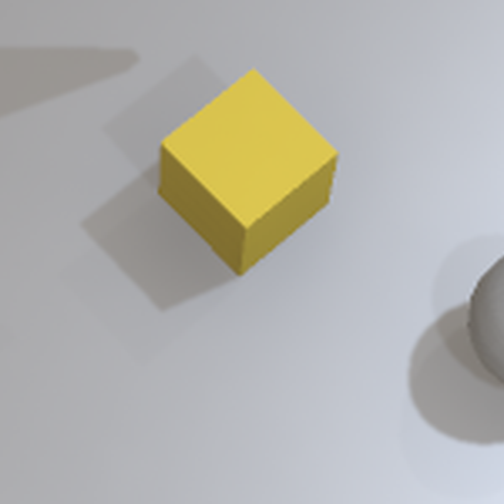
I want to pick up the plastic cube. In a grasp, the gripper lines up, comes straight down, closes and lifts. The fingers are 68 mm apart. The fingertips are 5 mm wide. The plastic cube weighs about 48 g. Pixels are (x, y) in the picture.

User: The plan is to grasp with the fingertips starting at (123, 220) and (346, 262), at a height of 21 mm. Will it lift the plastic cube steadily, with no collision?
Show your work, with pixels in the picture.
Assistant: Way in: clear.
The fingers overlap it by 17 mm from their tips.
They meet a corner or a slope.
That's too steep for friction to hold.
Answer: No.
